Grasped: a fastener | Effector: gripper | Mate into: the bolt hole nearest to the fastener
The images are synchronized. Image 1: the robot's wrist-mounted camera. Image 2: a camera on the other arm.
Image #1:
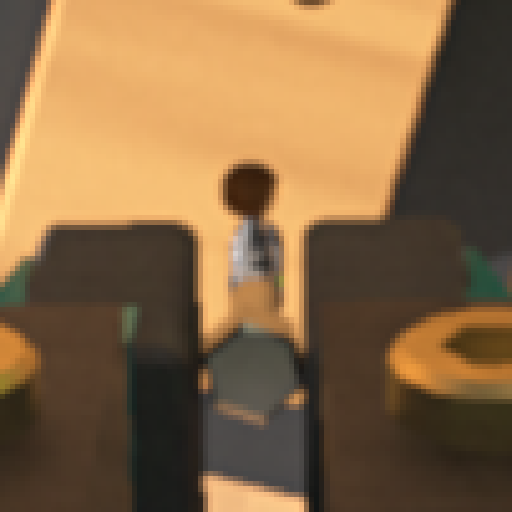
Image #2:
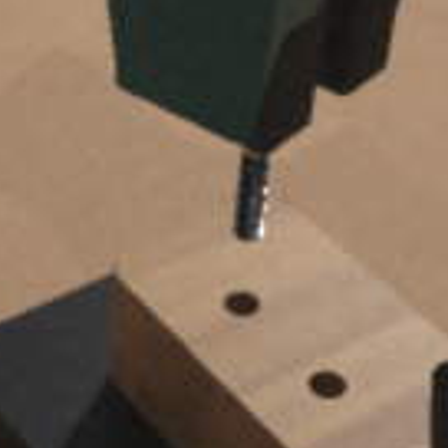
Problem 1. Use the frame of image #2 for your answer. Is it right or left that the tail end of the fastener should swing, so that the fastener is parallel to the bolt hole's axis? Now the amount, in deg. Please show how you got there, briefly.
Tip at (246, 233)
10 mm back along its center line: (256, 150)
If it were straight, that would be at (252, 153)
The difference has a component of 3.4 px right
At about 10.56 px/mm, that's 3.4 / 10.56 = 0.3 mm
Its tail end leans asin(0.3 / 10) = 2° that way, so its tip points left
So: 2° left
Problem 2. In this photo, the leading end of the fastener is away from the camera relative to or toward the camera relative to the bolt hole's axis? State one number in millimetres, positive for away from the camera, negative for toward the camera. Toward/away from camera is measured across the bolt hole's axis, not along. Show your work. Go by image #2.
Image #2: tip at (246, 233), bolt hole at (241, 303)
Image #1: tip at (257, 240), bolt hole at (249, 190)
Let g be the gap along the axis, d the offset away from image #2's camera, and s the offset to the right in image #2
s ≈ 0.0 mm
In image #2 it looks 6.9 mm out along the axis: 0.73 g + 0.68 d = 6.9
In image #1 it looks 0.1 mm across the axis (right is positive): -0.89 d - 0.45 s = 0.1
Solving: g = 9.6 mm, d = -0.1 mm
So: -0.1
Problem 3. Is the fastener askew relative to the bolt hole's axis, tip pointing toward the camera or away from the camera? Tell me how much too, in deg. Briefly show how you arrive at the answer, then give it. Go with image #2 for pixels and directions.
If it were straight, the fastener would be seen about 50° from end-on
It's seen about 52° from end-on
Its tail end leans 52 - 50 = 2° away from the camera, so its tip points toward the camera
So: 2° toward
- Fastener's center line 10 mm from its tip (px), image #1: (255, 302)
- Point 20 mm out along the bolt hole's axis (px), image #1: (265, 306)
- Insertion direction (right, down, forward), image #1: [-0.05, -0.25, 0.97]
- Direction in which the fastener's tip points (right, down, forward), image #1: [0.01, -0.25, 0.97]
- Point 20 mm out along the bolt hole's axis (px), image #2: (253, 148)
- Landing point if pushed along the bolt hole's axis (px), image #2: (241, 303)
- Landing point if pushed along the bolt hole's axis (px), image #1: (250, 190)
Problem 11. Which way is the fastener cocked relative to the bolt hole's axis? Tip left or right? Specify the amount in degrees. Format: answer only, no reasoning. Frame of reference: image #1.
3° right
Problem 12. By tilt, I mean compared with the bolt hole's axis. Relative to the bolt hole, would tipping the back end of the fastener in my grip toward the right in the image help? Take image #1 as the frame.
Yes
